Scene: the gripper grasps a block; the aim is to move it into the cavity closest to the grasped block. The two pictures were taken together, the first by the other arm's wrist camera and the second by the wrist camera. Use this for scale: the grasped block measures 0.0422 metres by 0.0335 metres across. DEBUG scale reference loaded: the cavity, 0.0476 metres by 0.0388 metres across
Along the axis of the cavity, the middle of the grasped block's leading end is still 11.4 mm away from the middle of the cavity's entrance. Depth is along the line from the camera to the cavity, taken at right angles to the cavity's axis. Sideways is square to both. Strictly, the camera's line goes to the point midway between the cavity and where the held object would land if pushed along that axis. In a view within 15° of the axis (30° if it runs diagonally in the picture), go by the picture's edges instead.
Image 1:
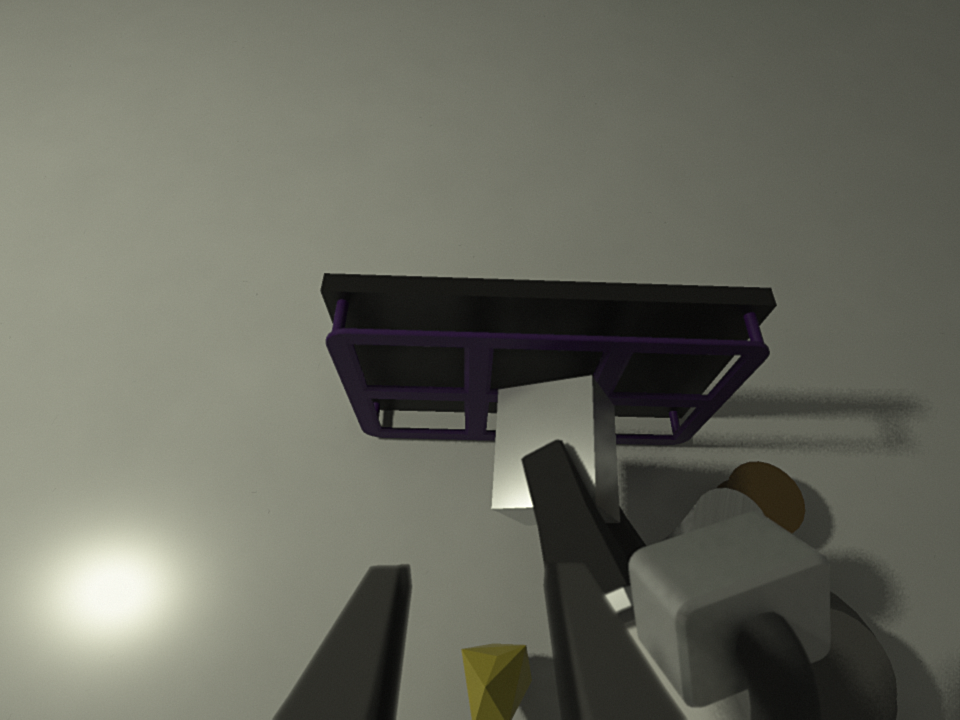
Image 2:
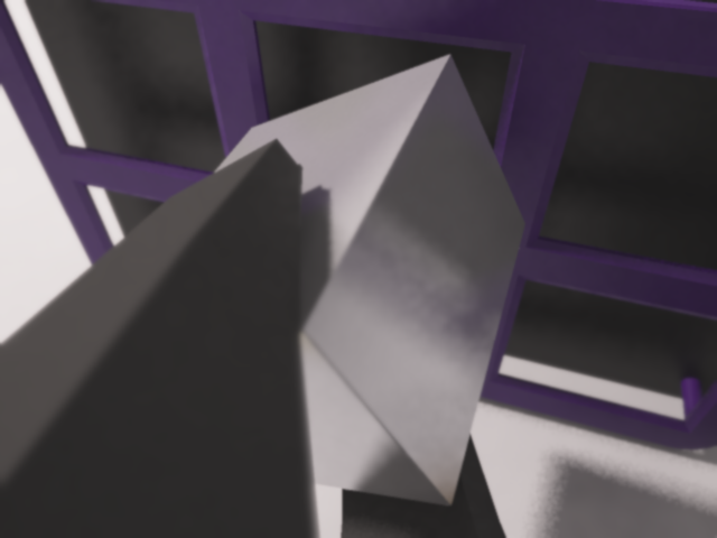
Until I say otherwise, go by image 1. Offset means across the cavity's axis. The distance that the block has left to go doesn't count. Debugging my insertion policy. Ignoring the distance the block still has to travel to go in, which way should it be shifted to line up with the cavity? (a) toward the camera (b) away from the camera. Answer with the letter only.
a
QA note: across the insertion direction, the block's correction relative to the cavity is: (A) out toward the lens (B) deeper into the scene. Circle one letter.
A
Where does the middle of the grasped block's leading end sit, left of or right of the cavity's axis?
Right
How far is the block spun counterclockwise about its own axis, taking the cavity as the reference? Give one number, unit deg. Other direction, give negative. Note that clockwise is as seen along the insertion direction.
29
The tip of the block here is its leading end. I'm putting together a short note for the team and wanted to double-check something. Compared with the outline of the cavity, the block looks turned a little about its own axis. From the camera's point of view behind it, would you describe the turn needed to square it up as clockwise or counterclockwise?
Clockwise
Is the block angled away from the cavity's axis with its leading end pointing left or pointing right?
Right
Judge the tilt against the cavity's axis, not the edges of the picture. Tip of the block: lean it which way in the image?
Left
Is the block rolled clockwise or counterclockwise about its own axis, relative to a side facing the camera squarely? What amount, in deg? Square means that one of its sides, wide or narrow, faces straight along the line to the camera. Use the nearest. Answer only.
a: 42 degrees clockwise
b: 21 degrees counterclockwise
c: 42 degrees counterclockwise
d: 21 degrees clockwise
b
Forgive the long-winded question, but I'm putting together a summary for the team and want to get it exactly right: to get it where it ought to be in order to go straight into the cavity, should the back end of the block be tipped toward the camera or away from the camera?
Toward
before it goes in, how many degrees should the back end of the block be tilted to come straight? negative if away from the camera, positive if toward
+3°
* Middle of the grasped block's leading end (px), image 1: [557, 397]
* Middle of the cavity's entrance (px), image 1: [543, 374]
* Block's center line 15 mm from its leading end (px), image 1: [557, 429]
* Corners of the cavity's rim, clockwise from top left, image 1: [493, 350], [604, 353], [587, 395], [489, 392]
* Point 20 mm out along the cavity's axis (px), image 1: [545, 414]
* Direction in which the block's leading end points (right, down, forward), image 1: [0.06, -0.89, 0.46]
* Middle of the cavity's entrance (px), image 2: [372, 134]
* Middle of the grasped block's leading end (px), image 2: [384, 173]
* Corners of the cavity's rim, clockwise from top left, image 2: [250, 22], [510, 54], [478, 231], [275, 190]
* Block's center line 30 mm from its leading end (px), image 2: [319, 293]
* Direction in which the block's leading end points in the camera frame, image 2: [0.36, -0.71, 0.61]
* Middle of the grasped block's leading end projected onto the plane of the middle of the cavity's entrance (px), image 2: [400, 140]
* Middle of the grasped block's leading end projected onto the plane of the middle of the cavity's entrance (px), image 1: [555, 375]
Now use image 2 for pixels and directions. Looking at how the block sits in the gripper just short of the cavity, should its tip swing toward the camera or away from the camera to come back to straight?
Its tip should swing 4° away from the camera.
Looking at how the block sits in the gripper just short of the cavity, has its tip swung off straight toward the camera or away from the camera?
Its tip has swung 4° toward the camera.
